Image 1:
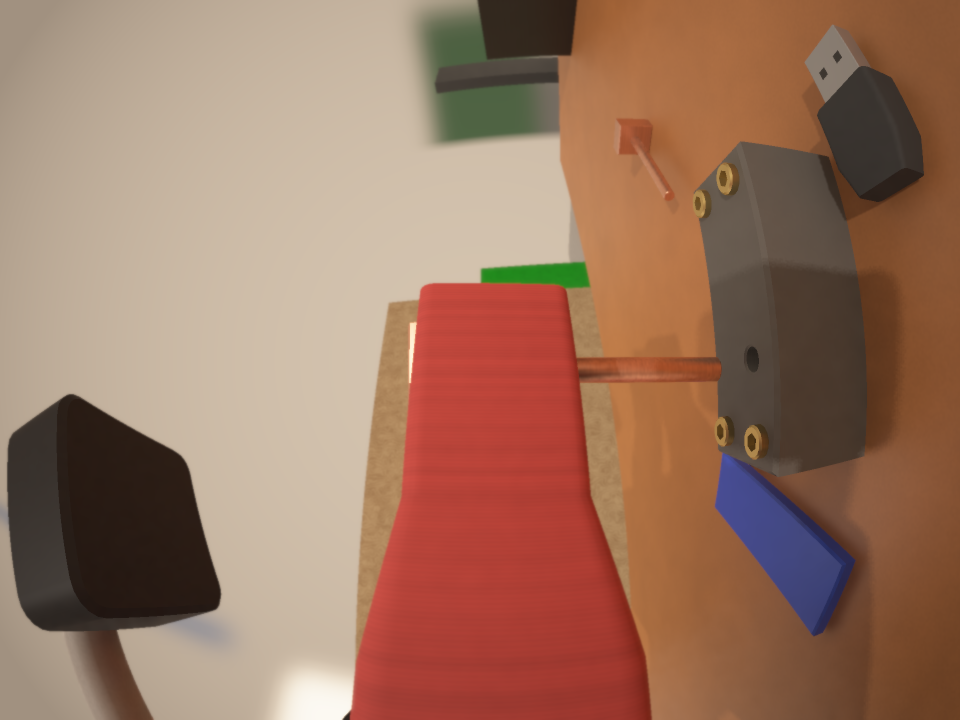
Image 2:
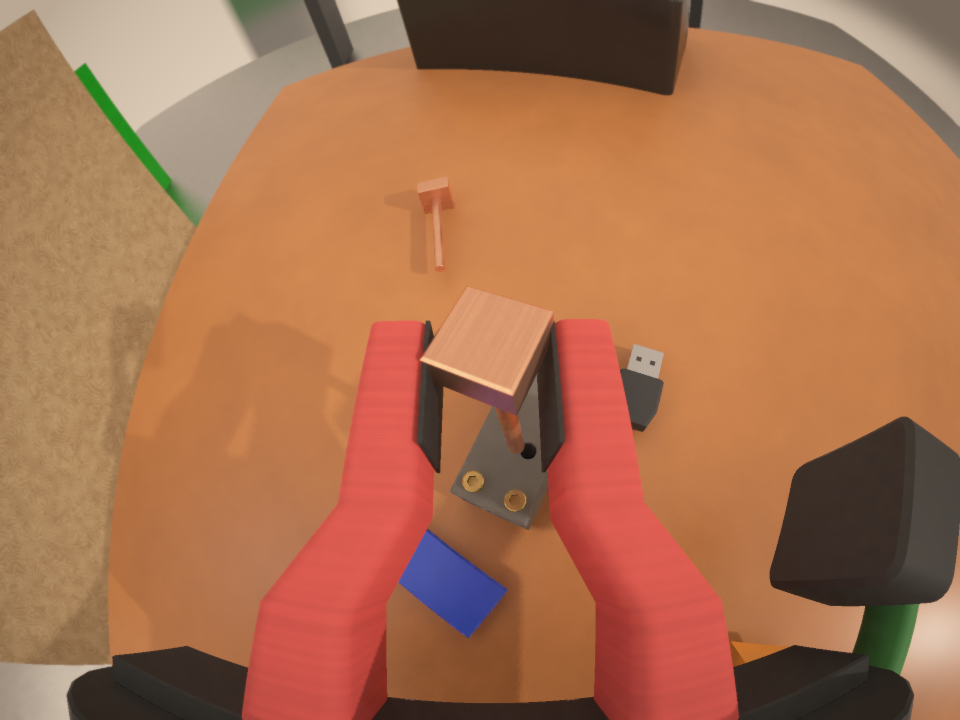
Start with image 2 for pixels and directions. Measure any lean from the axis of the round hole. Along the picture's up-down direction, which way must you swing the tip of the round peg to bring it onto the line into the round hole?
Upward
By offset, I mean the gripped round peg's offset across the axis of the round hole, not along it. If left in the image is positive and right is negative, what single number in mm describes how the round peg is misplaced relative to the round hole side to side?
+3.0 mm
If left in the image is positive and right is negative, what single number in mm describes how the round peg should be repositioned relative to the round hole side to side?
-3.0 mm
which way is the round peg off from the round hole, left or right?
left
